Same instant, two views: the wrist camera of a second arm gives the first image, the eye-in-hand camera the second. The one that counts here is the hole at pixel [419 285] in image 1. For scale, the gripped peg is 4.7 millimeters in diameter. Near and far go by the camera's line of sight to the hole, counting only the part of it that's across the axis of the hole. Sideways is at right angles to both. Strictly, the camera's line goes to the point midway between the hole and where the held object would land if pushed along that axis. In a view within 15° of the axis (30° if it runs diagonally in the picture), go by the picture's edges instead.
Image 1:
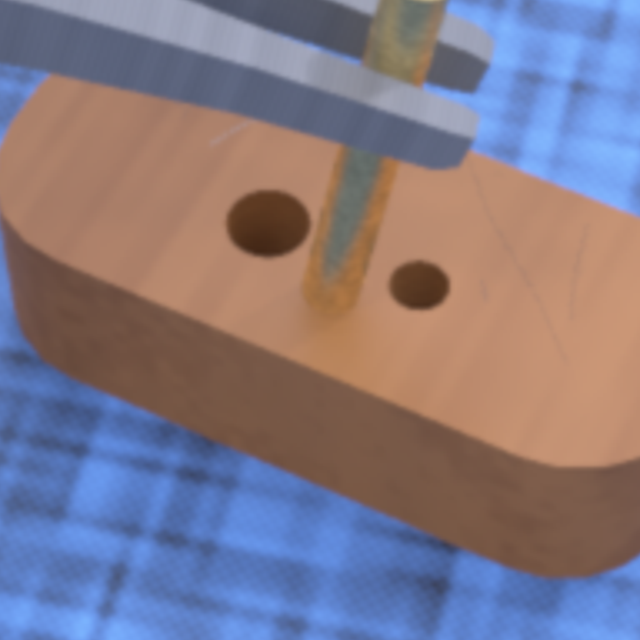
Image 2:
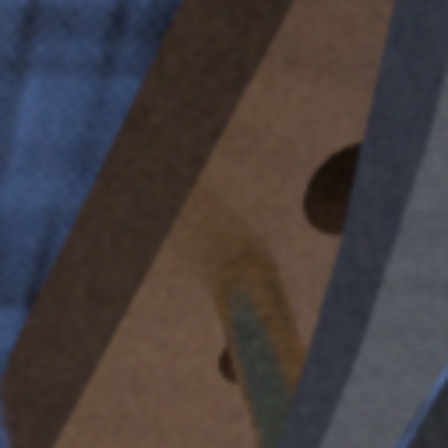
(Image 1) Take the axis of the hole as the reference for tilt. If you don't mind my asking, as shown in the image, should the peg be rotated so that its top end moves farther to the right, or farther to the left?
Its top end should move 10° farther to the left.

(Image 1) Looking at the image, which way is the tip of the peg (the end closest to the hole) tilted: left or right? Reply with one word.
left

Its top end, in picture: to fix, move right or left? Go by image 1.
left

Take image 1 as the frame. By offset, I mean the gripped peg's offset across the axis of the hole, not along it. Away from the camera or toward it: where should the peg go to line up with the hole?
Away from it

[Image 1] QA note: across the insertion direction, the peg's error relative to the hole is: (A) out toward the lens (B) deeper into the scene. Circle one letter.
A

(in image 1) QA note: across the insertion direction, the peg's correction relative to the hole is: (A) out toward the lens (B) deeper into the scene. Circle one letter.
B

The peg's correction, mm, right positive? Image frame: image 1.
7 mm

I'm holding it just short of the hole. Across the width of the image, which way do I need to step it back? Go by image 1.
To the right.

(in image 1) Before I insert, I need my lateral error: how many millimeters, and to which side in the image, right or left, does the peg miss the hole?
7 mm, left
